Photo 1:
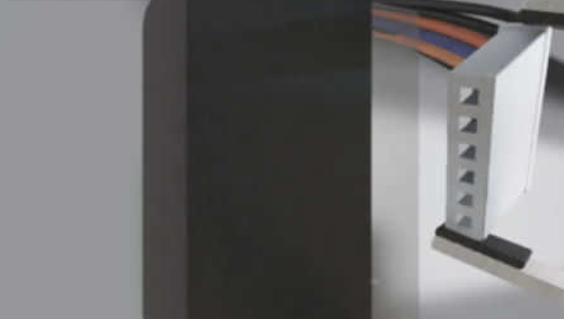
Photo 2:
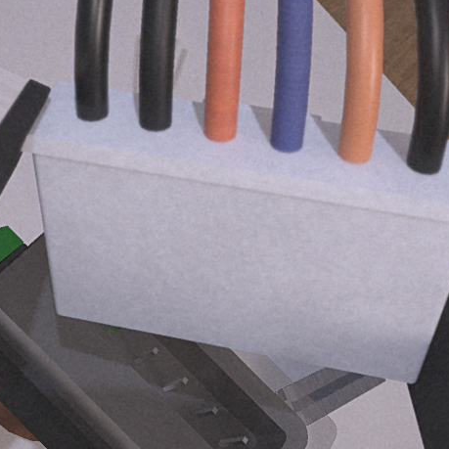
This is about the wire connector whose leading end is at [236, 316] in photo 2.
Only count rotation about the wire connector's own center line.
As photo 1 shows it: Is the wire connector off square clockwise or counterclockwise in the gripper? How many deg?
7.8° counterclockwise
